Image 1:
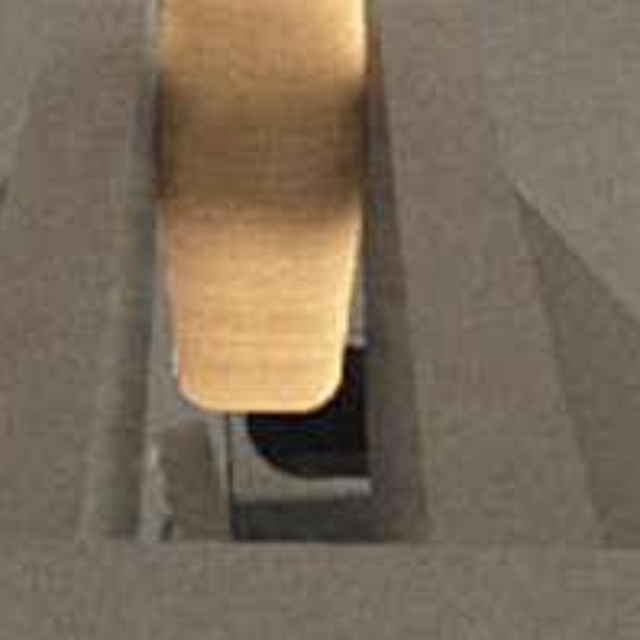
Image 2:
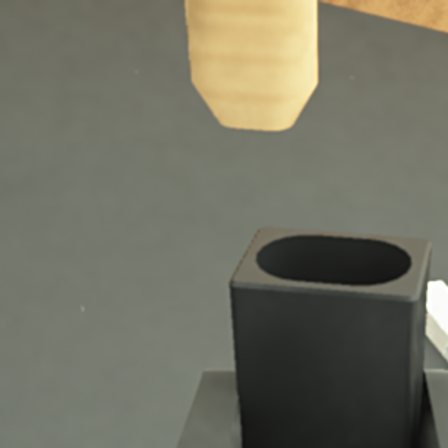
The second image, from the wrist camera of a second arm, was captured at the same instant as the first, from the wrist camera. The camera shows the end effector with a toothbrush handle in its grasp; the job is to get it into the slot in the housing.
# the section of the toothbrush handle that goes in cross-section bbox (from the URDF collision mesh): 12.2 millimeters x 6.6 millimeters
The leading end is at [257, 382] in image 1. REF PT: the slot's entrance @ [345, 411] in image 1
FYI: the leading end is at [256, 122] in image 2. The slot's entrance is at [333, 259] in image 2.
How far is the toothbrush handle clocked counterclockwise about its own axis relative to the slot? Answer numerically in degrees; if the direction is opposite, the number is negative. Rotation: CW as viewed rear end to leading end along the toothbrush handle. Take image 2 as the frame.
-3
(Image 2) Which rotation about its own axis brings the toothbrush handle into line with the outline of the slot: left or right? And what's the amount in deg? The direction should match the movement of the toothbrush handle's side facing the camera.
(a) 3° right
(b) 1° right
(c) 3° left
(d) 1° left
a
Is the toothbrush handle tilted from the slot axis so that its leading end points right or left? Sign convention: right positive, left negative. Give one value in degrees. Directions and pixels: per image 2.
0
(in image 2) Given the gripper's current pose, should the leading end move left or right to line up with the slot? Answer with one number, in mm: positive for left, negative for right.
-7.6
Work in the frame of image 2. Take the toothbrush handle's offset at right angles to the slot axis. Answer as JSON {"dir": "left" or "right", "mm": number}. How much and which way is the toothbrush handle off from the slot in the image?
{"dir": "left", "mm": 7.6}
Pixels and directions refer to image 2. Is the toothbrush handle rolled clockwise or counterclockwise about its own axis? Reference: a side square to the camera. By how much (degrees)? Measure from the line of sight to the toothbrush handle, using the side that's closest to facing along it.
Clockwise, 18°
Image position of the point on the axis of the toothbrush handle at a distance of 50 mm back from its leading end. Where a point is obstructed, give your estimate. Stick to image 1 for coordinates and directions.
[261, 126]
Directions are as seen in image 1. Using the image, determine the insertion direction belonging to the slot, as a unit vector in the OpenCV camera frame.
[0.01, 0.41, 0.91]
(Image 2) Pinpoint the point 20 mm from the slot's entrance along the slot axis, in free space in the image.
[333, 68]
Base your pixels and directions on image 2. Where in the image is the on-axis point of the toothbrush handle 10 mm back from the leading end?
[251, 14]
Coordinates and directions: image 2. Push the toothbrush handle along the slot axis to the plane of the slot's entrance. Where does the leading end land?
[262, 260]
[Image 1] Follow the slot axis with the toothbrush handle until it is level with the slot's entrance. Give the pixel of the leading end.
[256, 434]
